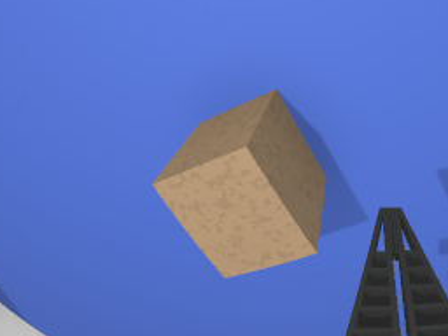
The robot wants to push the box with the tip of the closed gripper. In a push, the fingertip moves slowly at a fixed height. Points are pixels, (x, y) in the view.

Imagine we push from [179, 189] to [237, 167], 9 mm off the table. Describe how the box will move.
It slides along with almost no turn.

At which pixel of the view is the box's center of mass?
[249, 181]
